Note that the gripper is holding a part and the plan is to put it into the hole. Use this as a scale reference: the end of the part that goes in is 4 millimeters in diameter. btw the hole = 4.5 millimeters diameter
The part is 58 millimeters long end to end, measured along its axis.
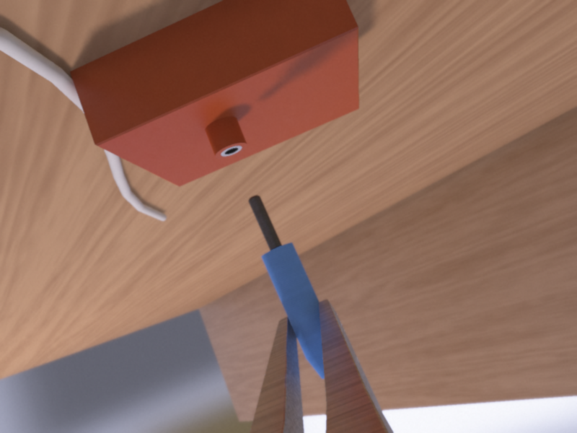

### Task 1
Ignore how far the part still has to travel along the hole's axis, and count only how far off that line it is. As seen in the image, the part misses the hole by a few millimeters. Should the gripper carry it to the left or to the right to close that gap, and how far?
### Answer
To the left, 1.1 mm
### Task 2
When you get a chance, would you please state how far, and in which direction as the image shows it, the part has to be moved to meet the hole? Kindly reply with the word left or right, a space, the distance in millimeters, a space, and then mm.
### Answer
left 1.1 mm
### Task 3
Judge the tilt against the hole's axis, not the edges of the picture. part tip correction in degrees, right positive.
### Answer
3
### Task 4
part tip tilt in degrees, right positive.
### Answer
-3
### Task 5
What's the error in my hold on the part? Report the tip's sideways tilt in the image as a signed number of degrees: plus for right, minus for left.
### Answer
-3°
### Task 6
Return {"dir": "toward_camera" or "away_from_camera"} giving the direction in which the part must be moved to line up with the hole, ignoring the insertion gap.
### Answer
{"dir": "toward_camera"}
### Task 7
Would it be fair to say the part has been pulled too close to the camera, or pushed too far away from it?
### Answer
pushed
